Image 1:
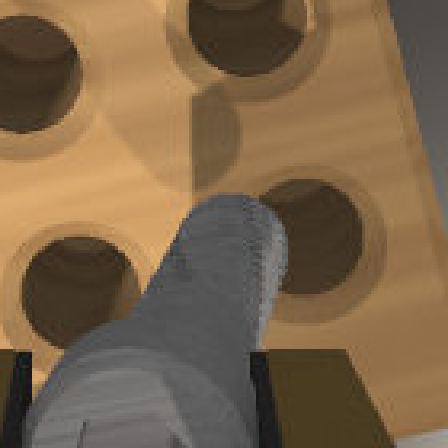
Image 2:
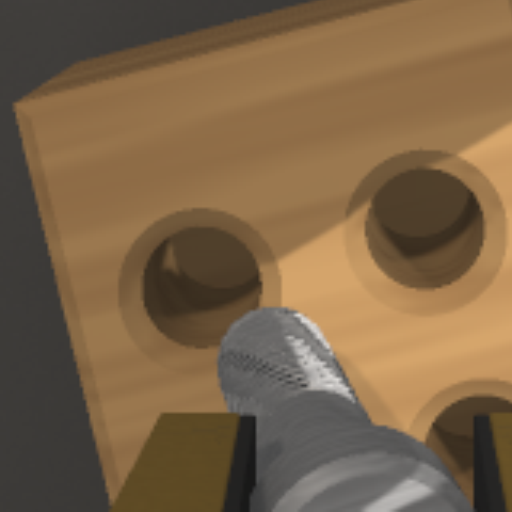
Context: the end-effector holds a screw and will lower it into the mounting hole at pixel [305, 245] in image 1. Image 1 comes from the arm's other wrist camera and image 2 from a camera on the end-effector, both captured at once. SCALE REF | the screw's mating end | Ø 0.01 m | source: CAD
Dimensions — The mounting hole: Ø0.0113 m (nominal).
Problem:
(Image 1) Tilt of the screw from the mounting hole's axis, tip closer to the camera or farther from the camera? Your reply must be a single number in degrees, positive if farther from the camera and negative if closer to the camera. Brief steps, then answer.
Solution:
Tip at [233, 247]
30 mm back along its center line: [178, 371]
If it were straight, that would be at [253, 393]
The difference has a component of 32.1 px closer to the camera
At about 13.57 px/mm, that's 32.1 / 13.57 = 2.4 mm
Its rear end leans asin(2.4 / 30) = 5° that way, so its tip points farther from the camera
Final answer: 5
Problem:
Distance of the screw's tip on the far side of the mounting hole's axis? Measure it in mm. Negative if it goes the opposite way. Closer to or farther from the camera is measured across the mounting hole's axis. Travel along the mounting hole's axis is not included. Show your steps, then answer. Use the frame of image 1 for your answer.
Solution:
Image 1: tip at [233, 247], mounting hole at [305, 245]
Image 2: tip at [271, 361], mounting hole at [200, 291]
Let g be the gap along the axis, d the offset away from image 1's camera, and s the offset to the right in image 1
s ≈ -6.4 mm
In image 1 it looks -1.2 mm out along the axis: 0.35 g + 0.94 d + 0.05 s = -1.2
In image 2 it looks 3.1 mm out along the axis: 0.22 g - 0.83 d + 0.52 s = 3.1
Solving: g = 10.7 mm, d = -4.9 mm
Final answer: -4.9
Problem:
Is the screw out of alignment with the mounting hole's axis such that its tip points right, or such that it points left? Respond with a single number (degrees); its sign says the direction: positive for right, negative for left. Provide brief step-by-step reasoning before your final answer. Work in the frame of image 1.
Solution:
Tip at [233, 247]
30 mm back along its center line: [178, 371]
If it were straight, that would be at [253, 393]
The difference has a component of 69.6 px left
At about 13.91 px/mm, that's 69.6 / 13.91 = 5.0 mm
Its rear end leans asin(5.0 / 30) = 10° that way, so its tip points right
Final answer: 10
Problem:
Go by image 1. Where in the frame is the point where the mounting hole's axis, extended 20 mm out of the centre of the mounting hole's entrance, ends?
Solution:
[325, 330]
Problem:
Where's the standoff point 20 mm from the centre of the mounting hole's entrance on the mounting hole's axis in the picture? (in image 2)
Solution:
[179, 342]
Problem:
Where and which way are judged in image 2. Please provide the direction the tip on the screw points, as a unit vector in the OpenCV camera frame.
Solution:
[-0.18, 0.02, 0.98]
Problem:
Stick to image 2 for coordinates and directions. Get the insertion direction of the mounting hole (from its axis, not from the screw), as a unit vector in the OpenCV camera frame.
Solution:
[0.00, 0.07, 1.00]
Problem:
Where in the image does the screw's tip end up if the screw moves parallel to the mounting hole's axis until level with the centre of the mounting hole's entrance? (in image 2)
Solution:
[277, 332]
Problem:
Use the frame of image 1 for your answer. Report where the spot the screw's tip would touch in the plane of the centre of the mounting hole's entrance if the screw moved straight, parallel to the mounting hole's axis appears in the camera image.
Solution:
[228, 205]
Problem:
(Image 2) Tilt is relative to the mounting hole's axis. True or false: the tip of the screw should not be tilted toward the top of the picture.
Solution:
True
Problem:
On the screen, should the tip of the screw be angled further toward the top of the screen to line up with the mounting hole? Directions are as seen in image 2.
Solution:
No
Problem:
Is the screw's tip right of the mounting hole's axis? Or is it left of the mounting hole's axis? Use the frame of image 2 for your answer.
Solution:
right
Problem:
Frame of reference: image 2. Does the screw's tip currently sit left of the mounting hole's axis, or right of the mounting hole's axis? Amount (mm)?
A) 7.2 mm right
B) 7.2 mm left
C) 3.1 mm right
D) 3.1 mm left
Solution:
A
